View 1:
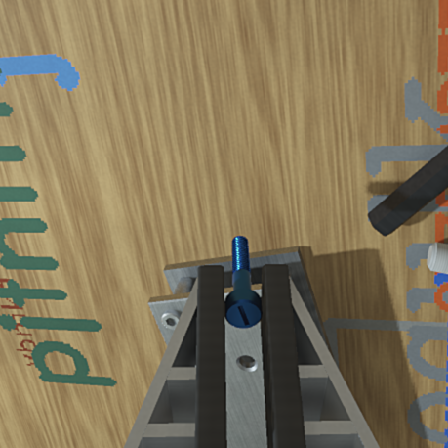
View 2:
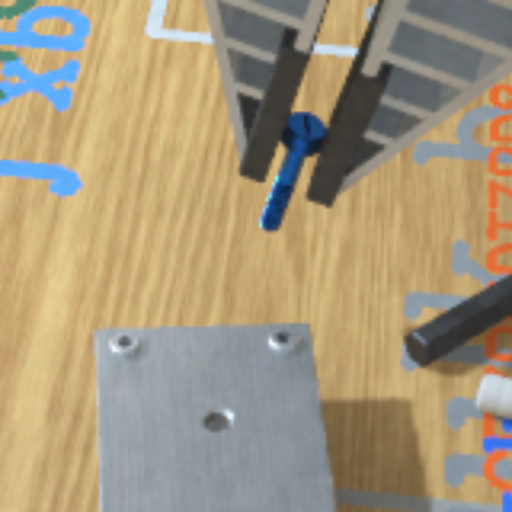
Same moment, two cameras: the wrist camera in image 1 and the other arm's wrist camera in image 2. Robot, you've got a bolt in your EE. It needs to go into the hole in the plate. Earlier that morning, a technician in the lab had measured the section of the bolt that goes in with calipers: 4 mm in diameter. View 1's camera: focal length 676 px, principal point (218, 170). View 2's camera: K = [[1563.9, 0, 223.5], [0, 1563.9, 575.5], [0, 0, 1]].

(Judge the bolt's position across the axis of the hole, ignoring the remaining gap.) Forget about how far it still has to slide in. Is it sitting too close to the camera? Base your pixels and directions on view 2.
No
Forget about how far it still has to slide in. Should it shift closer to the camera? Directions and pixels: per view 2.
Yes
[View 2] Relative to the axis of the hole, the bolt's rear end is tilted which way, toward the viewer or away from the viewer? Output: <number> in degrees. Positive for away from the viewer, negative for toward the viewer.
-3
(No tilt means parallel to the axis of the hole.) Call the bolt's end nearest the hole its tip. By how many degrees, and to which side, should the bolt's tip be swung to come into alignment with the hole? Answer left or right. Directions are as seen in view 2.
12 degrees, right
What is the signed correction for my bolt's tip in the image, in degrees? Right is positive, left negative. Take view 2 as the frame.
12°
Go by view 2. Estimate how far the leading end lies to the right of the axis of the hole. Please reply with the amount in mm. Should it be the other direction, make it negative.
+7.5
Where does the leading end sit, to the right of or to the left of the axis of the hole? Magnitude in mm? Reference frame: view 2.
Right, 7.5 mm
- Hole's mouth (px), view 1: (246, 363)
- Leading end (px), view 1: (239, 242)
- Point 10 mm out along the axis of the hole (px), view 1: (239, 391)
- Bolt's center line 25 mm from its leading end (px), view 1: (243, 315)
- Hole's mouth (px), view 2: (217, 419)
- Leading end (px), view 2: (269, 225)
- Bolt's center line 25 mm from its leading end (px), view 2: (306, 125)
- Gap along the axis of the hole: 6.6 mm
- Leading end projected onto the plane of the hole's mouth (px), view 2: (267, 251)
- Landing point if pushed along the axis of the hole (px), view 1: (245, 226)
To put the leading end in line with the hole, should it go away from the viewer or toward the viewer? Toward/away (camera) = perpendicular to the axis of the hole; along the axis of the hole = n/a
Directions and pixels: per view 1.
Away
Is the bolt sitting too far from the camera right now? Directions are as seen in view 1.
No
